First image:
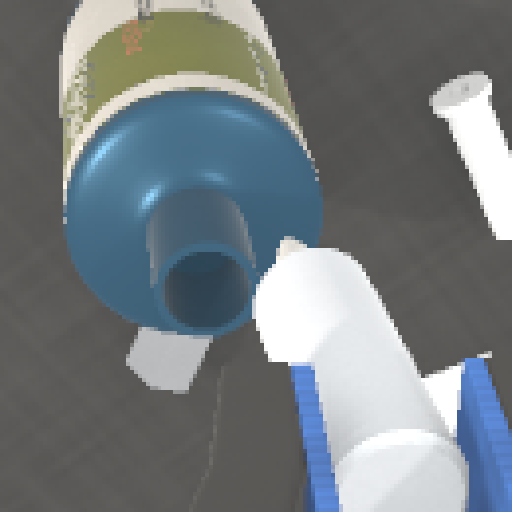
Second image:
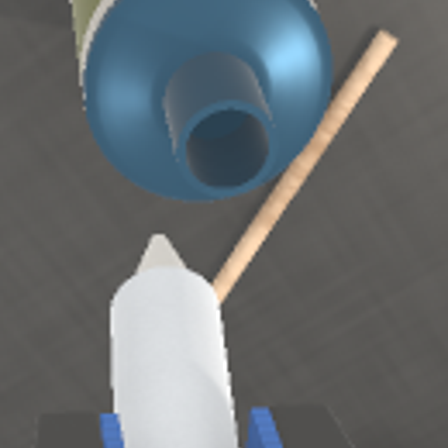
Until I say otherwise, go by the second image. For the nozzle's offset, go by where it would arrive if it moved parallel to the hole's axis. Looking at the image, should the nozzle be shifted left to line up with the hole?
No

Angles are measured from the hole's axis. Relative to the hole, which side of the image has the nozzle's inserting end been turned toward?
Right

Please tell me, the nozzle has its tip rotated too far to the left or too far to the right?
Too far to the right.

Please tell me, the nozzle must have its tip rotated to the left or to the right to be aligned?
To the left.

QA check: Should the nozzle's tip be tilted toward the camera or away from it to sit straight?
The tip should be tilted 2° away from the camera.

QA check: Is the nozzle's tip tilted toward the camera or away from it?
The tip is tilted 2° toward the camera.

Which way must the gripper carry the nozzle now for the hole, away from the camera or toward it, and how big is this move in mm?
Toward the camera, 7 mm.

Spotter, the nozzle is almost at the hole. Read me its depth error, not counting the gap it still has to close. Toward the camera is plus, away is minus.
-7 mm

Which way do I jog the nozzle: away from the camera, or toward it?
toward
